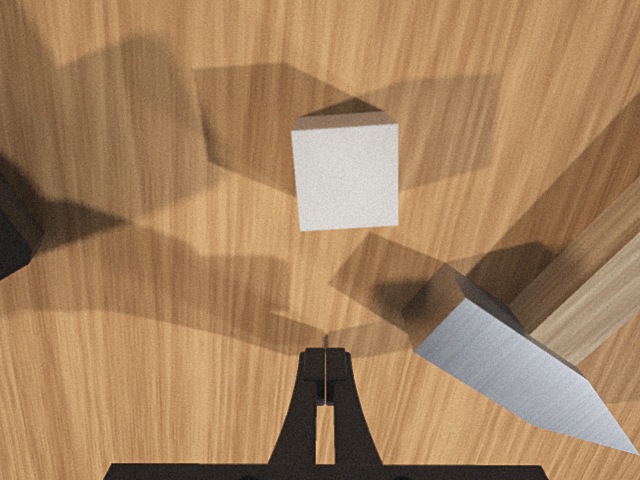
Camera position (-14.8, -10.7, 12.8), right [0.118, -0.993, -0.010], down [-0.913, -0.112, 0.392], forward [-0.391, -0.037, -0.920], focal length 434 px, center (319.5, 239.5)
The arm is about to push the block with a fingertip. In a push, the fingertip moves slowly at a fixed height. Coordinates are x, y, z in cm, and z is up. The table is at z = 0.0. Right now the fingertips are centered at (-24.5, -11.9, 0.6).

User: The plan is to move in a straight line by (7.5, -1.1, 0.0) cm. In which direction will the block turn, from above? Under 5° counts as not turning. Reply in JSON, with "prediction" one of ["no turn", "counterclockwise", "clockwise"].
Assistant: {"prediction": "counterclockwise"}

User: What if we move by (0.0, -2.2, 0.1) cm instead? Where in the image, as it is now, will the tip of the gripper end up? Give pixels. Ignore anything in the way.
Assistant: (388, 368)

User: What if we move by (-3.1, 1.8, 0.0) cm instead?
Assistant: (265, 421)
